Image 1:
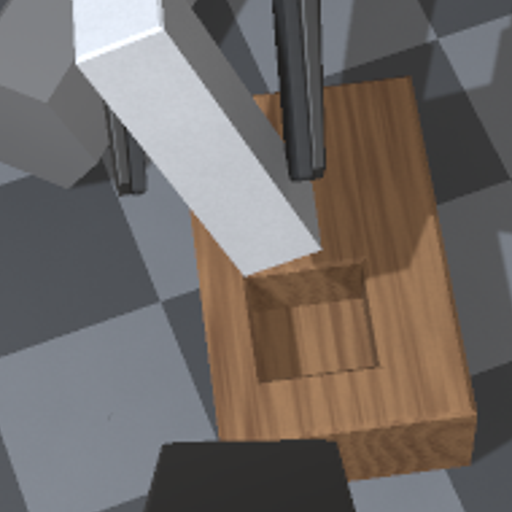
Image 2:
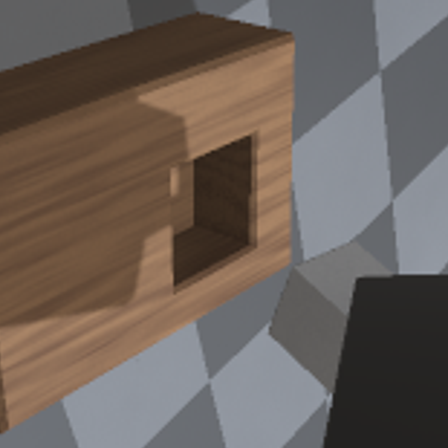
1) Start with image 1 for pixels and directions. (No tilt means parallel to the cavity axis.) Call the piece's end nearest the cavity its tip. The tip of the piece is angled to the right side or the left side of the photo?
It is angled to the right side.
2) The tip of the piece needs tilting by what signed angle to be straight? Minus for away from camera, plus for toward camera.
-6°
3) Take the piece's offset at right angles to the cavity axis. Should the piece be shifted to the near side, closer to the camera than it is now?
Yes
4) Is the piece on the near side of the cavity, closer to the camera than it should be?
No
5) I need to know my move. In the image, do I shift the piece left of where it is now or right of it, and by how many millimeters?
Right of it, 5.0 mm
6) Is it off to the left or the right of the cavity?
left
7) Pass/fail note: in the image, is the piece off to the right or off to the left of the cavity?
Off to the left
